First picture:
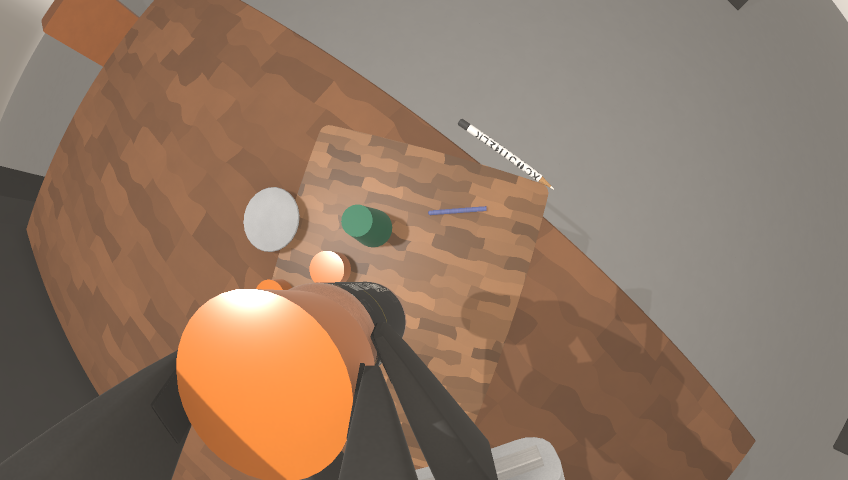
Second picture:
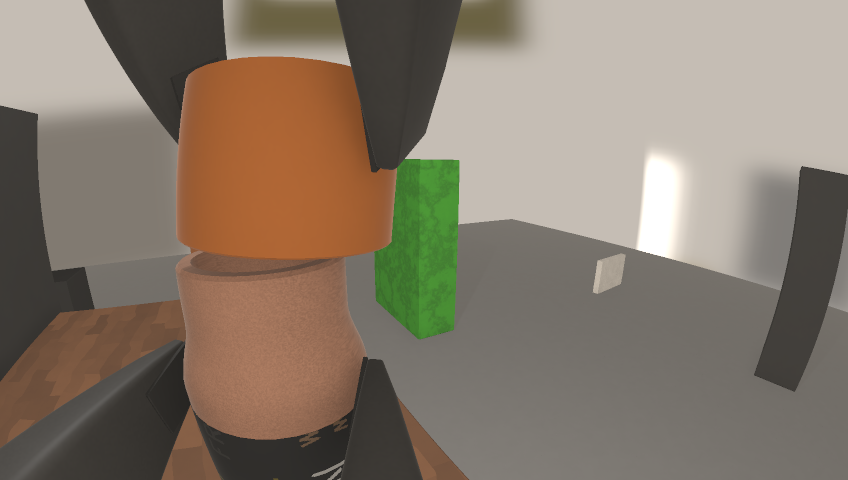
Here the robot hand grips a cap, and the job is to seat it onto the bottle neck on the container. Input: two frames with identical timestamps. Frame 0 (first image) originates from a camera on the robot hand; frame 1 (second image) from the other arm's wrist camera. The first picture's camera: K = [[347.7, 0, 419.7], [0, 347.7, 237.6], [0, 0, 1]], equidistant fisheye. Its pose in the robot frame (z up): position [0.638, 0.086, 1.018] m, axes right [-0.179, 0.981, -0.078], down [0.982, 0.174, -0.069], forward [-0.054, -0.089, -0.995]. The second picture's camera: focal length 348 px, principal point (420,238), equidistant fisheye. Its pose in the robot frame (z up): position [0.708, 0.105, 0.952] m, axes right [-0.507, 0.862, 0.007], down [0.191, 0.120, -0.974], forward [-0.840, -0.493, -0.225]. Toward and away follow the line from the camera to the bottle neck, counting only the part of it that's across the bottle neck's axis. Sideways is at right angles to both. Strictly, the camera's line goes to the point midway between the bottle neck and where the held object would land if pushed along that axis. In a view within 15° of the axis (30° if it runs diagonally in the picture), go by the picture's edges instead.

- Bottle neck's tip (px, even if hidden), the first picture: (282,357)
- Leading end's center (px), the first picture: (300,366)
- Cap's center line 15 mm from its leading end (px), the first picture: (275,379)
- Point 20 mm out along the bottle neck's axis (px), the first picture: (240,374)
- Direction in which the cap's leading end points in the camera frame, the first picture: [0.02, 0.15, 0.99]
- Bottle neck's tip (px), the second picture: (259,253)
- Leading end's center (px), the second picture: (284,233)
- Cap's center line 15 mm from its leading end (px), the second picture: (288,148)
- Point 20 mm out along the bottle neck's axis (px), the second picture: (254,148)
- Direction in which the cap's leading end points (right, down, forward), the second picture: [-0.09, 0.98, 0.16]
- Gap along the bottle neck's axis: 4.3 mm
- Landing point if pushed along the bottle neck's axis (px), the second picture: (285,257)
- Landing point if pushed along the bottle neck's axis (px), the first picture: (307,362)

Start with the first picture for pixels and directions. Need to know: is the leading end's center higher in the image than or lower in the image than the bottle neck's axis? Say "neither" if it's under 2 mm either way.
Lower

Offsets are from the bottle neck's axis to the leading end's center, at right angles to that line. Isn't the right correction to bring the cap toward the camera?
No

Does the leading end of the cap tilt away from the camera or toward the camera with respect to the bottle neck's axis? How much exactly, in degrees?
5° away

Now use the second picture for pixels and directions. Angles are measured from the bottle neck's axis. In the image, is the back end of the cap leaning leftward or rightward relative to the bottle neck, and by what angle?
Rightward, 5°

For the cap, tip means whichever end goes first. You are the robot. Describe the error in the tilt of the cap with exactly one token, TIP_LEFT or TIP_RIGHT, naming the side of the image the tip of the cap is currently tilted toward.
TIP_LEFT
